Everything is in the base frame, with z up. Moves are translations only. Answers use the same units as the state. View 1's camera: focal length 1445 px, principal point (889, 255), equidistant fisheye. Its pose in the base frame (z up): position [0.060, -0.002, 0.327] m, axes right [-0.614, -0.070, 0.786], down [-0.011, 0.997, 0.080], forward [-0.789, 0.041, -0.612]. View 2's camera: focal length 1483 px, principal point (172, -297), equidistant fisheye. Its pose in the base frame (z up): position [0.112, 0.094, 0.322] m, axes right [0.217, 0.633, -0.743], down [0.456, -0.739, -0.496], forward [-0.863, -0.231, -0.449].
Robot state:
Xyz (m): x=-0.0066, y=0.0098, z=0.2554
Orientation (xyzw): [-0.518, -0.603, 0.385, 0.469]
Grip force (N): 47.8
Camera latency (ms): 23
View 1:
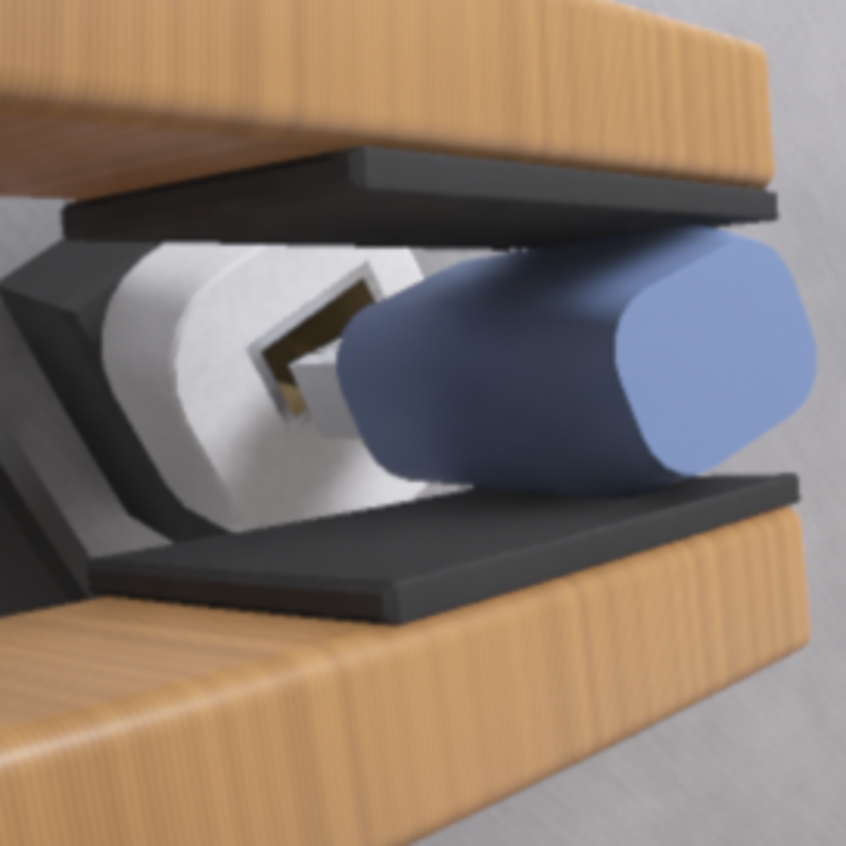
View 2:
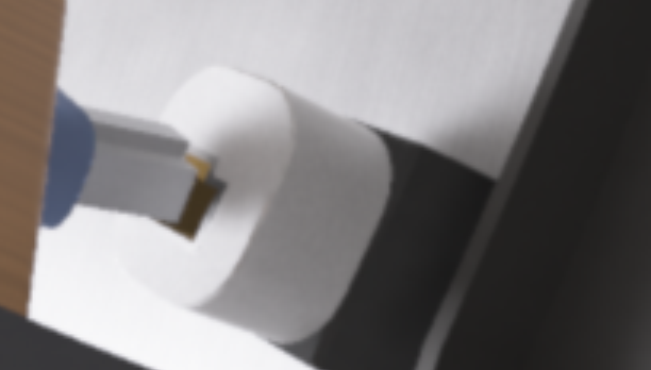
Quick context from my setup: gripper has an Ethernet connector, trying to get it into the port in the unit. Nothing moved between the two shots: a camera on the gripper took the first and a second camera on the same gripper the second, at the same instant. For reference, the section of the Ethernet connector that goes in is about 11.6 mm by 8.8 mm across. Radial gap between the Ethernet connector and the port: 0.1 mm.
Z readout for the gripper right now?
0.2554 m
